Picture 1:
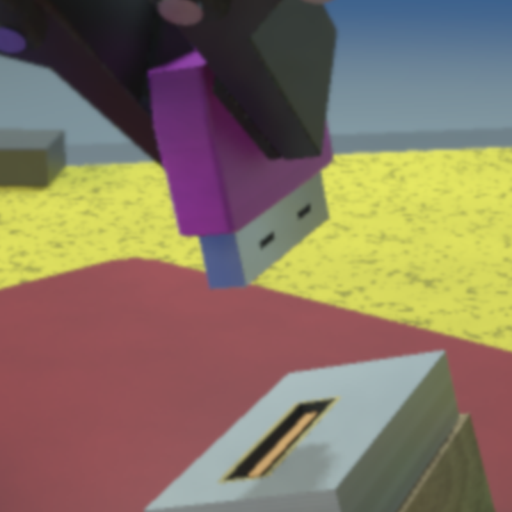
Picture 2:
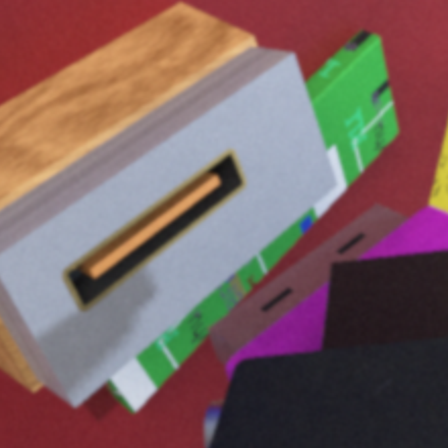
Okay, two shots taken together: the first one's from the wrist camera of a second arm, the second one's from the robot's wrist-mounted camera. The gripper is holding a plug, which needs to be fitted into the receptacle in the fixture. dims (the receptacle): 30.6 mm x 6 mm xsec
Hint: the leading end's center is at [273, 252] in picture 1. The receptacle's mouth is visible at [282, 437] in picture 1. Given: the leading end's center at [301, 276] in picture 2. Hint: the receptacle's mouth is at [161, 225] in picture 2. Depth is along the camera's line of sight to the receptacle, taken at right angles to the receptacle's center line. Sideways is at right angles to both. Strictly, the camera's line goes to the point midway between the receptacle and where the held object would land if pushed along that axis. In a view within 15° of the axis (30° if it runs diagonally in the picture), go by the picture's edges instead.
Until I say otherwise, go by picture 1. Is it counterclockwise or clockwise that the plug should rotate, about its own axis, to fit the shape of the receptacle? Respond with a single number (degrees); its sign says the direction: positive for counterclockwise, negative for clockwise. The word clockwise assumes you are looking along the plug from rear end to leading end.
3.4
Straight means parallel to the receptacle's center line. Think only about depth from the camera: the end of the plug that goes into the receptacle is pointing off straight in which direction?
Away from the camera
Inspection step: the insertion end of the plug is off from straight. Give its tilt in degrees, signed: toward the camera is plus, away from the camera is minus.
-5.1°
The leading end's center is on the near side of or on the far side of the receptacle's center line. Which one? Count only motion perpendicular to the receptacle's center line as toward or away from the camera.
far side
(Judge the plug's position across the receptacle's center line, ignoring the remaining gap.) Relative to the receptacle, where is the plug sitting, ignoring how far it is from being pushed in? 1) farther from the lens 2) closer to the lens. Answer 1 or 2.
1
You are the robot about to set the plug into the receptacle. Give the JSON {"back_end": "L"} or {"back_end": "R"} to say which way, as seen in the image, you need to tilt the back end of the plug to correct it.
{"back_end": "L"}
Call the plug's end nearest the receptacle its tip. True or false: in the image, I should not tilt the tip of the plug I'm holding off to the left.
True
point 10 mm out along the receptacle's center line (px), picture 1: [264, 369]
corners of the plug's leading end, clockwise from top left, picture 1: [209, 290], [296, 222], [330, 219], [246, 287]
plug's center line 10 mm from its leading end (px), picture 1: [258, 179]
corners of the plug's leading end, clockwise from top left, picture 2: [206, 327], [375, 202], [381, 232], [216, 359]
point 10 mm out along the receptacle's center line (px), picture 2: [202, 242]
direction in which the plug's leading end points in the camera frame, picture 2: [-0.69, -0.24, 0.68]
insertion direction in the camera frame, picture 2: [-0.72, -0.14, 0.68]
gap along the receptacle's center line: 24.8 mm
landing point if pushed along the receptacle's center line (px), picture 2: [189, 231]
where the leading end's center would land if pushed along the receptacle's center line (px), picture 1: [317, 424]
